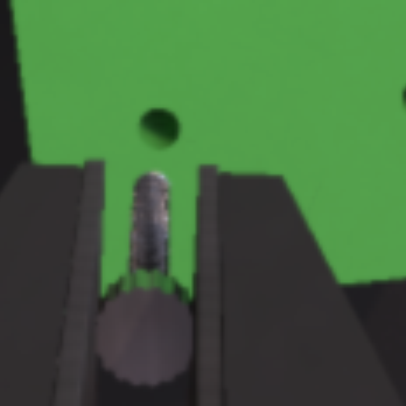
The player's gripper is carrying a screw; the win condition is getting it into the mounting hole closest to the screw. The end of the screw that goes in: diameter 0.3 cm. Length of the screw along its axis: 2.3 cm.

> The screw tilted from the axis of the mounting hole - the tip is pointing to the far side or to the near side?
Near side

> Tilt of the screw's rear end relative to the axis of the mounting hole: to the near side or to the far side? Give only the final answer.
Far side

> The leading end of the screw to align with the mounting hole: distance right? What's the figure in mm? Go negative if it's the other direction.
0.0

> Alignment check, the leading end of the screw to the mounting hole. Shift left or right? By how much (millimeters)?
0.0 mm

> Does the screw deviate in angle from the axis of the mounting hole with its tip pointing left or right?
Left

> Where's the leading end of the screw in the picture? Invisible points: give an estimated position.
(151, 188)

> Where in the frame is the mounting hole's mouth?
(159, 128)

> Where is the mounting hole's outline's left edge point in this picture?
(138, 126)

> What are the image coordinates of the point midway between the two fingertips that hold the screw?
(147, 279)

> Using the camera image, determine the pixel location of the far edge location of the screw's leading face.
(149, 206)

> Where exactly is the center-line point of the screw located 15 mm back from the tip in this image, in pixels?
(148, 280)

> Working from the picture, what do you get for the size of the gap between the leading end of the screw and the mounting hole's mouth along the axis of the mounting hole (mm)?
14.8 mm

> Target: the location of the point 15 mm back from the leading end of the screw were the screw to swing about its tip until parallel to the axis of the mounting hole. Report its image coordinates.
(142, 262)

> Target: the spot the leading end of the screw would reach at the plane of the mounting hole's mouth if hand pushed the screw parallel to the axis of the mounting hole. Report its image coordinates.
(158, 127)
